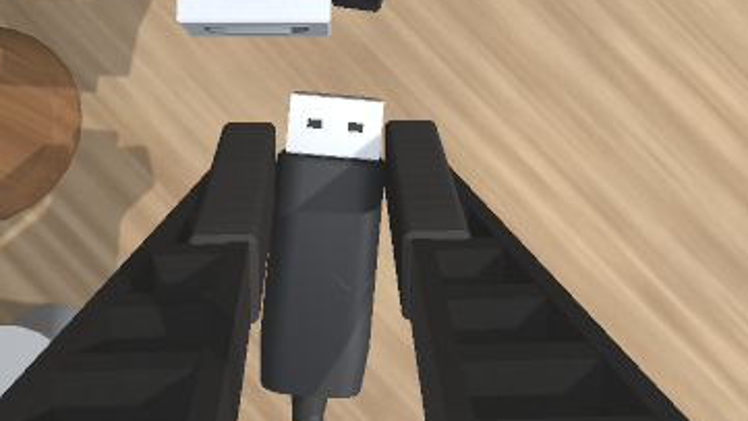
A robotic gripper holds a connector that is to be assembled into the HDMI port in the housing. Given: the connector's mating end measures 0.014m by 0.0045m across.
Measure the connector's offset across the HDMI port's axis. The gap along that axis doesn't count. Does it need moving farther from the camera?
No.
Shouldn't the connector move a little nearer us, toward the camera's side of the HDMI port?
Yes
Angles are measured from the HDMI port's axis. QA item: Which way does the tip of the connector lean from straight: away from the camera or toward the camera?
The tip leans 11° toward the camera.
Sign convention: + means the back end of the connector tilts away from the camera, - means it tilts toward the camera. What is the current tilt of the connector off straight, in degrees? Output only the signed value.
+11
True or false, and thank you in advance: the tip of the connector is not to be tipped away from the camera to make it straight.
False
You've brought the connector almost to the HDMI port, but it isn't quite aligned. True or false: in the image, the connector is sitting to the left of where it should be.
False
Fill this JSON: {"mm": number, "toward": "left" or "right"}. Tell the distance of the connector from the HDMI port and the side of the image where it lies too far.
{"mm": 12.3, "toward": "right"}
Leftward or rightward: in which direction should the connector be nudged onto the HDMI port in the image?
Leftward
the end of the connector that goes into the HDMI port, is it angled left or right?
right
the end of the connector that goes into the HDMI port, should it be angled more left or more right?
left
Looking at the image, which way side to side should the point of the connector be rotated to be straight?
Left
